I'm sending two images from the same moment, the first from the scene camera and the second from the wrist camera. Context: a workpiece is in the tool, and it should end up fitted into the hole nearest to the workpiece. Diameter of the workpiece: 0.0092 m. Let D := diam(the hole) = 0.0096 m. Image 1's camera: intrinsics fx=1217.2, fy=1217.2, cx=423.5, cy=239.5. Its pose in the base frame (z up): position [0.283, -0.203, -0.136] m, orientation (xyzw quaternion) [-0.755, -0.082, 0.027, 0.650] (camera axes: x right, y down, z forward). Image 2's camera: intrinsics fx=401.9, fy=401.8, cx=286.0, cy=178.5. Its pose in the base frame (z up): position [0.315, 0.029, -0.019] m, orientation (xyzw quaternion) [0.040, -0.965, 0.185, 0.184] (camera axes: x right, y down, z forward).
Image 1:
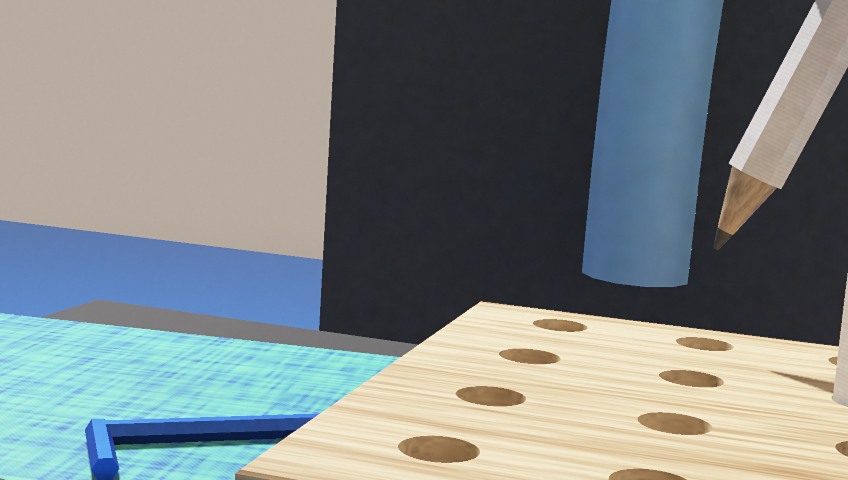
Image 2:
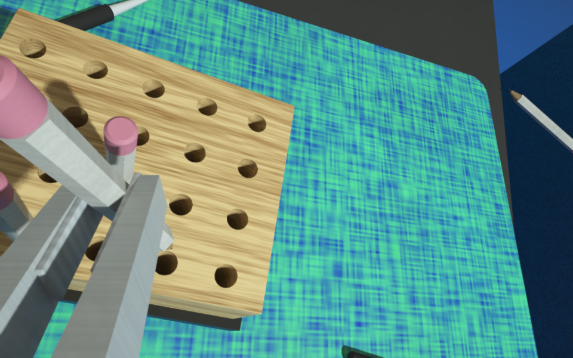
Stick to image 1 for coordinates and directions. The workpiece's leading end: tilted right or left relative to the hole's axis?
Left
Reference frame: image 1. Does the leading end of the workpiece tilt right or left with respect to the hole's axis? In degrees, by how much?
Left, 22 degrees
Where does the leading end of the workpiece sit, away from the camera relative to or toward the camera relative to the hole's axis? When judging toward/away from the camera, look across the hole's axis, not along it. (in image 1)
Toward
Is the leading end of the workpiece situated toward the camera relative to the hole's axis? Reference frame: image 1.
Yes
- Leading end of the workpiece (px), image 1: (715, 248)
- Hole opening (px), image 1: (704, 343)
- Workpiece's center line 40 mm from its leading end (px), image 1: (837, 23)
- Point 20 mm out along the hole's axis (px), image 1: (716, 225)
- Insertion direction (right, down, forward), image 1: [-0.07, 0.99, 0.15]
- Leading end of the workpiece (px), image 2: (171, 248)
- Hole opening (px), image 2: (165, 262)
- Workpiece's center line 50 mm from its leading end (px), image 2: (116, 199)
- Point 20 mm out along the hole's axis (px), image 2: (171, 253)
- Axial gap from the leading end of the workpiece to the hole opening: 17 mm
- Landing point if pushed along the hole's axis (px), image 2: (166, 256)
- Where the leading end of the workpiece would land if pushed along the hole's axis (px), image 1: (705, 347)
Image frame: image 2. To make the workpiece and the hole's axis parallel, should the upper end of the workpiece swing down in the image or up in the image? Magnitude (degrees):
Down, 1 degree
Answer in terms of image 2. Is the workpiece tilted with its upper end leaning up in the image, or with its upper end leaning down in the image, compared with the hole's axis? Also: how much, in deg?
Up, 1 degree
